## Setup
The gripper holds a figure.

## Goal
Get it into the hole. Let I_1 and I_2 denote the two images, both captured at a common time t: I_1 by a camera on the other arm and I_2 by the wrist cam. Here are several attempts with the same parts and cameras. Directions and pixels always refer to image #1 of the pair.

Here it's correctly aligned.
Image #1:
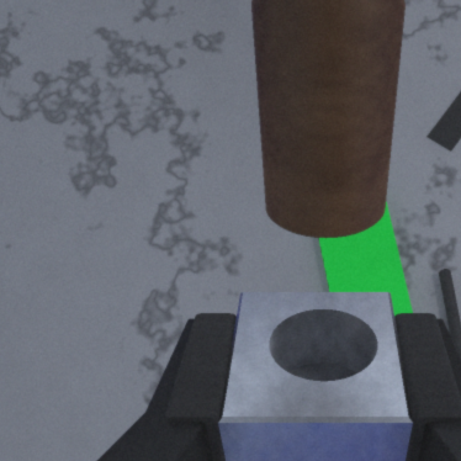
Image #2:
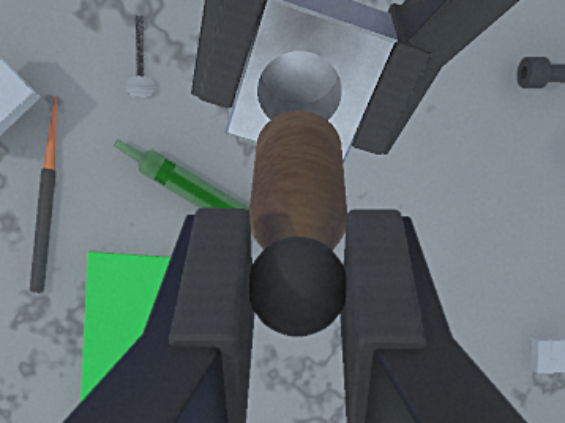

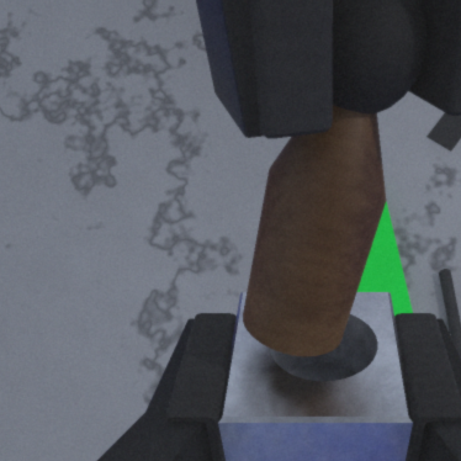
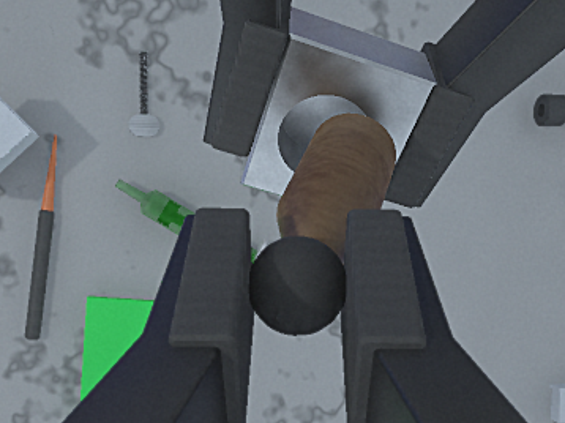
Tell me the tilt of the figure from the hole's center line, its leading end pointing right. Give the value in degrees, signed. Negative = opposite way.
-14

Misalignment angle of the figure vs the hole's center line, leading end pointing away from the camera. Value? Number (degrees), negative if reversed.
-7
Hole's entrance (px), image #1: (323, 342)

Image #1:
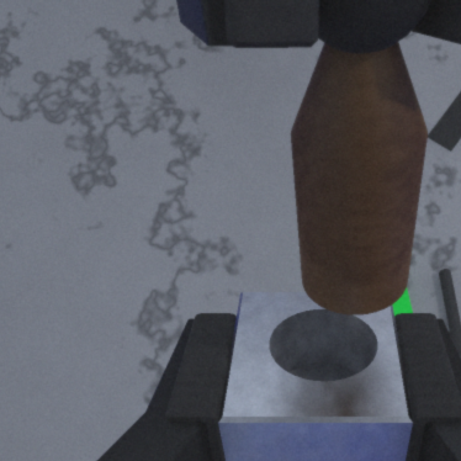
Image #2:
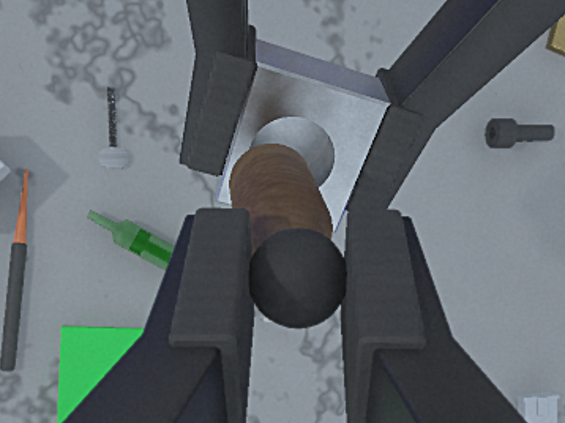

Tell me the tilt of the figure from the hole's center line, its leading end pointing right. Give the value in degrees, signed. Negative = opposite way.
2

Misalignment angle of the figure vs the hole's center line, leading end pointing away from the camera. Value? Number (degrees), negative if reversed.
8
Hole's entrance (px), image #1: (323, 342)
